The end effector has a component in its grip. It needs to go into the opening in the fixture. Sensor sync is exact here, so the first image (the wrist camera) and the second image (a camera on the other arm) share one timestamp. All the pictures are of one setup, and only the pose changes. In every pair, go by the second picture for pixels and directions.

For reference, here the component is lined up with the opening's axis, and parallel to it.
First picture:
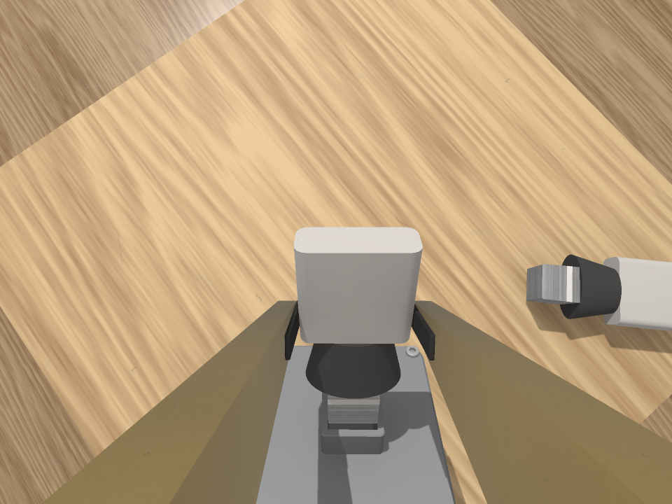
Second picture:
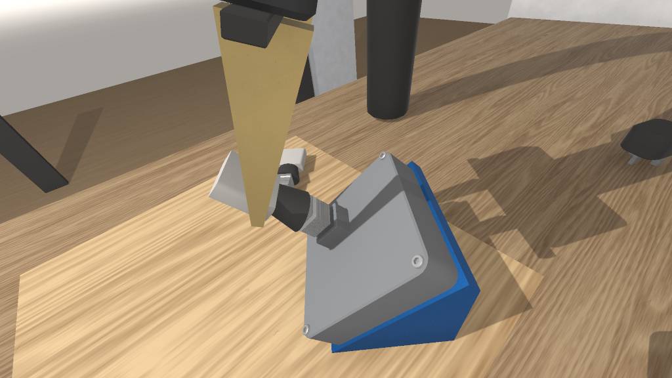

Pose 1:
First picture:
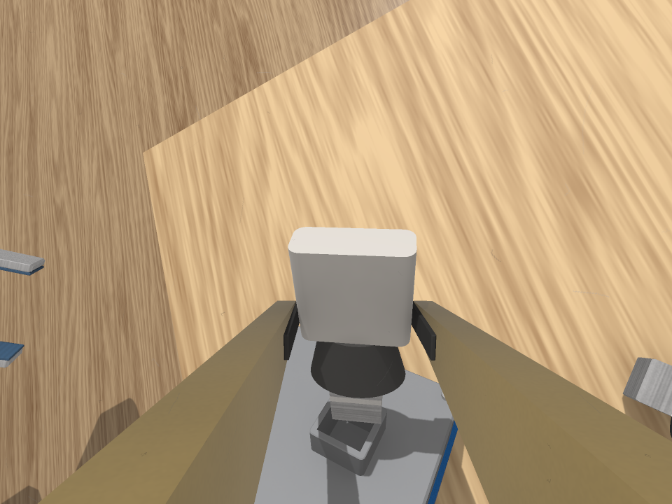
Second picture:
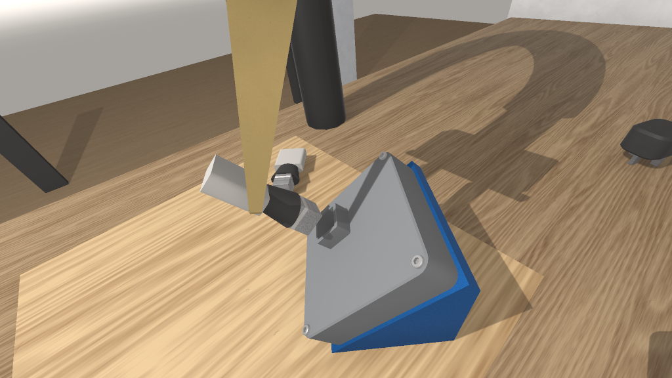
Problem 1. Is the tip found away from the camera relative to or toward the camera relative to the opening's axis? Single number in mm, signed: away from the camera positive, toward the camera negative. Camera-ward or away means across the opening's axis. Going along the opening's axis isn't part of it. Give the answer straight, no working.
4
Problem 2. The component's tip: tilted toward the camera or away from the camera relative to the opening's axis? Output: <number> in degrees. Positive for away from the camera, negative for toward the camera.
2
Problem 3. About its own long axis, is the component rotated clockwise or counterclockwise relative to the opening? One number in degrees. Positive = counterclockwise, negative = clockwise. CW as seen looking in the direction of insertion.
21
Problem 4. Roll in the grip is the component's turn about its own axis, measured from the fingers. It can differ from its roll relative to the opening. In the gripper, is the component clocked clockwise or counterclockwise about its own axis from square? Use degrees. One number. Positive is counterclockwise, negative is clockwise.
-8

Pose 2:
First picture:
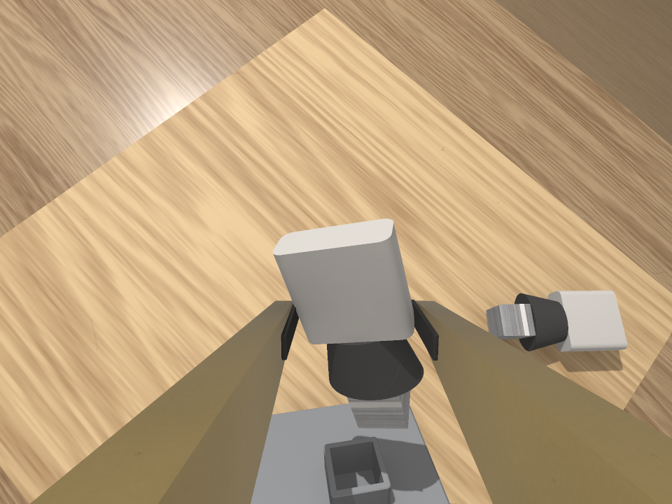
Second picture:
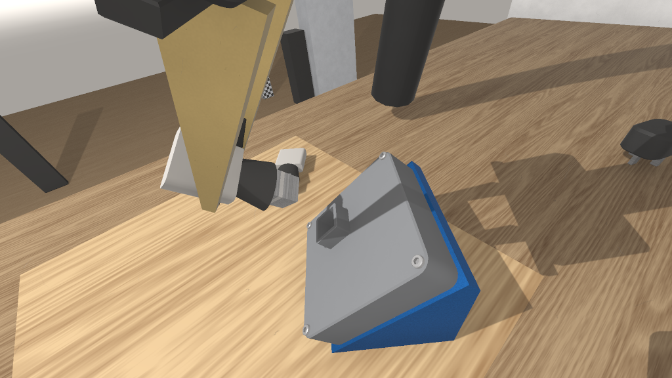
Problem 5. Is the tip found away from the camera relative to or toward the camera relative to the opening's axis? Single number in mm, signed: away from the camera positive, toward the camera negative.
9
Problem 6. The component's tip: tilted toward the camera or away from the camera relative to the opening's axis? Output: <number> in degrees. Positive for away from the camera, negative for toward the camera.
11
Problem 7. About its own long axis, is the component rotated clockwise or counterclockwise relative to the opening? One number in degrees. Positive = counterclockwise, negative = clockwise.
-22
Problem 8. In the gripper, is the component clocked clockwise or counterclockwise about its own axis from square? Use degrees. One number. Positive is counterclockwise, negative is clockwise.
-12

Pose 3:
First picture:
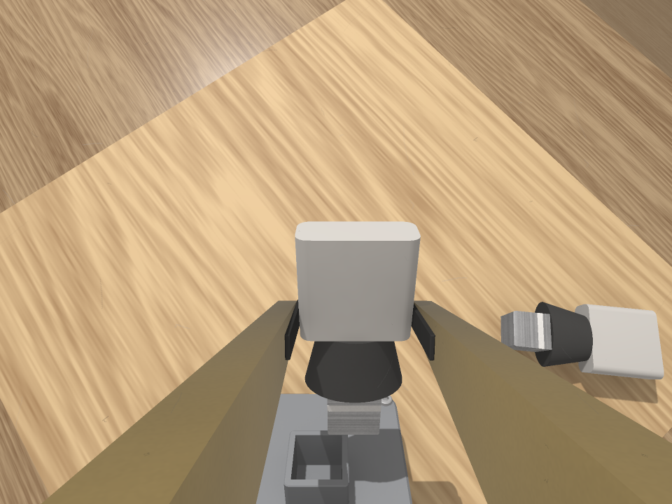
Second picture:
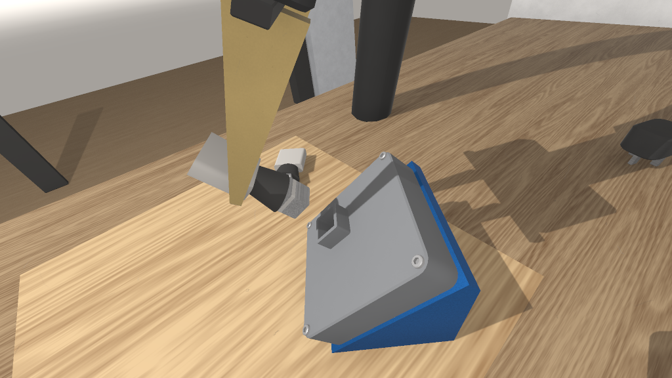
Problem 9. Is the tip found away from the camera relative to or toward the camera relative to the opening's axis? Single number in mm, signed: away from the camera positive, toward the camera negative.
13
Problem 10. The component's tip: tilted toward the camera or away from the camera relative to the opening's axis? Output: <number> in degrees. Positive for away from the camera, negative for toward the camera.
0
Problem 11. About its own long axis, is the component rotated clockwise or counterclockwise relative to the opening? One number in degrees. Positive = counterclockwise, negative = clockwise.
0
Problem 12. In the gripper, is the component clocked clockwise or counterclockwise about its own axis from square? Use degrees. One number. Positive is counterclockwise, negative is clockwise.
0

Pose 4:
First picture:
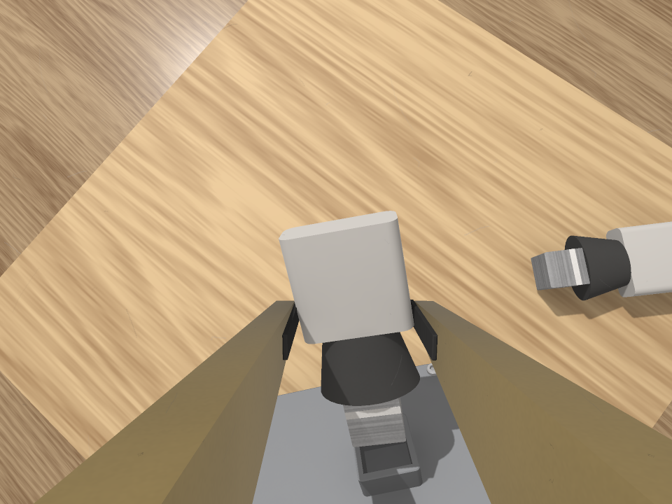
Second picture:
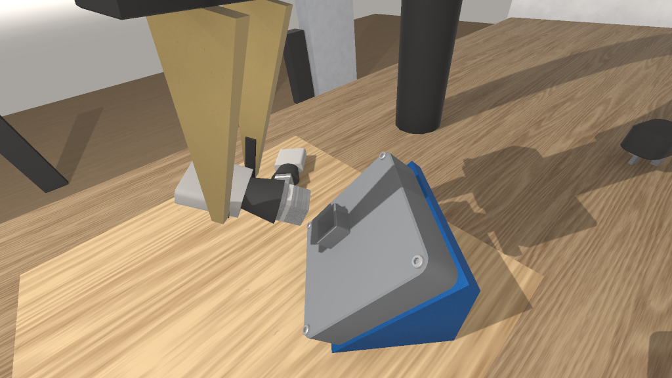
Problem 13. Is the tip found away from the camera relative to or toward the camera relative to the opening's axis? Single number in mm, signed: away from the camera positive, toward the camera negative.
-2
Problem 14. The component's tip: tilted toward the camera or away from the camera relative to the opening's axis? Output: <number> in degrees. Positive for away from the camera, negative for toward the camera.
-12
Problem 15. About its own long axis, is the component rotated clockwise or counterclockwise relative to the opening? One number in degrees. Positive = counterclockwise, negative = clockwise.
-6
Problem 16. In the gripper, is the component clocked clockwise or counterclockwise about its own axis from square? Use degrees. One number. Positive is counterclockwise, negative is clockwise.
-3

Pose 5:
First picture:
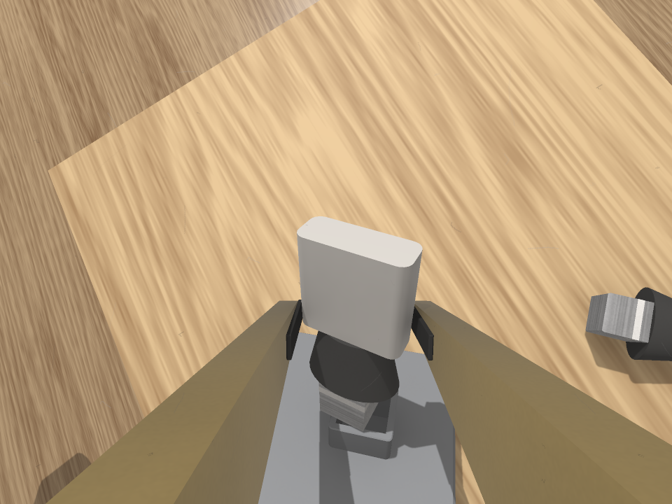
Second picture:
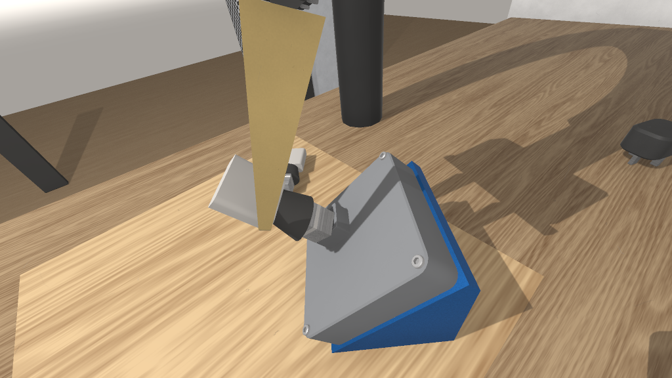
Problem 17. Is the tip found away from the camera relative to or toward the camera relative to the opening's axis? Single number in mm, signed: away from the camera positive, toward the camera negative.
-4
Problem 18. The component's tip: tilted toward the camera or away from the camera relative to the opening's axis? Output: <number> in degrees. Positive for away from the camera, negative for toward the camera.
0
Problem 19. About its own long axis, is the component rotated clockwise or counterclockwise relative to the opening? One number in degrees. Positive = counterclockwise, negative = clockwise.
-16
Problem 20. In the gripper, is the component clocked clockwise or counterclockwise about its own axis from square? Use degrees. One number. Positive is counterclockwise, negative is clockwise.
-29
